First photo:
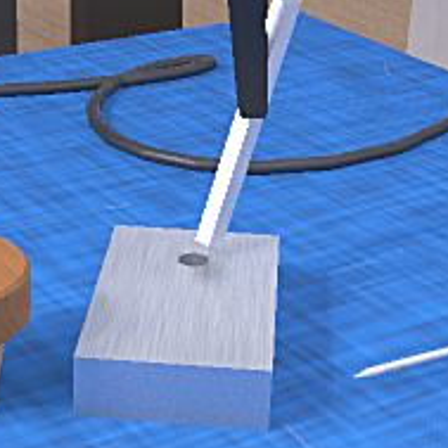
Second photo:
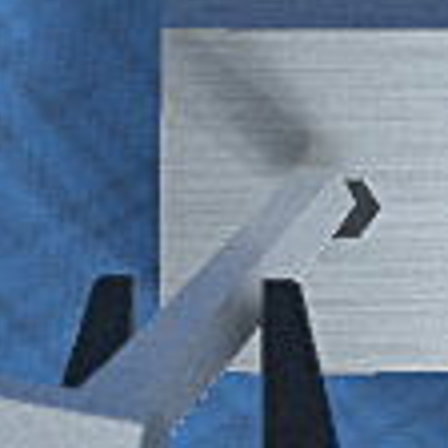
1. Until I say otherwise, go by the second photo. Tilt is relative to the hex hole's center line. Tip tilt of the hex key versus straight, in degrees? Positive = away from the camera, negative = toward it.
+16°
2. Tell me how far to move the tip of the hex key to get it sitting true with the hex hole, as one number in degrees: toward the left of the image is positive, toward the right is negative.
14°
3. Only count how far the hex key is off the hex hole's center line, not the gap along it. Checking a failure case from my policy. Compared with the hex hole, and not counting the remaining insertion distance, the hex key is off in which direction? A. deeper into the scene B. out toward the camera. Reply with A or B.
B
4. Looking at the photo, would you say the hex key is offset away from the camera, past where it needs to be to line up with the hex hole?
No
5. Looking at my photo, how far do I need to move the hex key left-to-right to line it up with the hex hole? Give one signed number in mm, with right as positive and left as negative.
+1.9 mm
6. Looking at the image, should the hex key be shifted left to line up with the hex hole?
No
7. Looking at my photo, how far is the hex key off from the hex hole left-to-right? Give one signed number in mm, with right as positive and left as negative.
-1.9 mm
